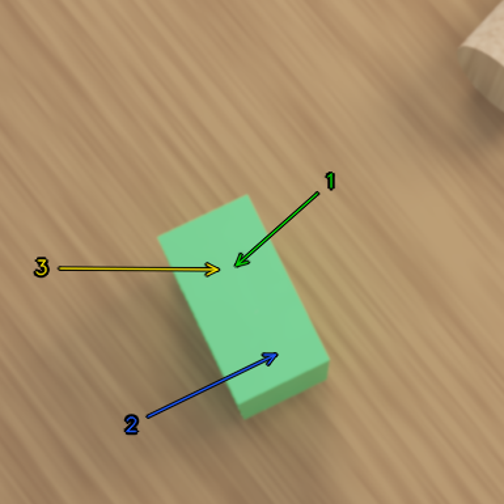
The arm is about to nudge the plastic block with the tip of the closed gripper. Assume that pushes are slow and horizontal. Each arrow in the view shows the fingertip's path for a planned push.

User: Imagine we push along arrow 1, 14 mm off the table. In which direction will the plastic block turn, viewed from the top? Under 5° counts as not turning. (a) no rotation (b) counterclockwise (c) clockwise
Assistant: b
